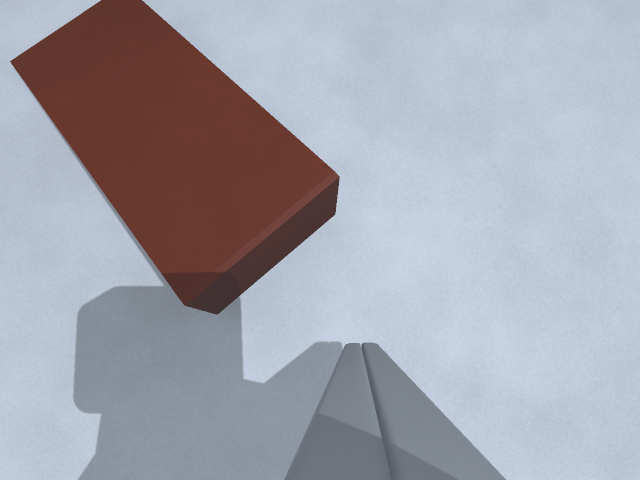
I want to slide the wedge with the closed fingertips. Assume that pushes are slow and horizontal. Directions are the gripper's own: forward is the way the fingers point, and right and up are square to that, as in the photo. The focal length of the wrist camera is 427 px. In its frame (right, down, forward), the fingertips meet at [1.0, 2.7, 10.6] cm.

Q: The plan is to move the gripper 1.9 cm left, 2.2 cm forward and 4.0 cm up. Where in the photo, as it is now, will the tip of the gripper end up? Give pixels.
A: [282, 178]

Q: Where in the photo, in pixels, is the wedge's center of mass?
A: [187, 156]

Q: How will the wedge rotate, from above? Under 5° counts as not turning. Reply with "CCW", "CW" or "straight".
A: CCW

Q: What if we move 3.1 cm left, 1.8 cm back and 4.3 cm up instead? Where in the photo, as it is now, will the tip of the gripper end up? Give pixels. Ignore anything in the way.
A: [200, 191]
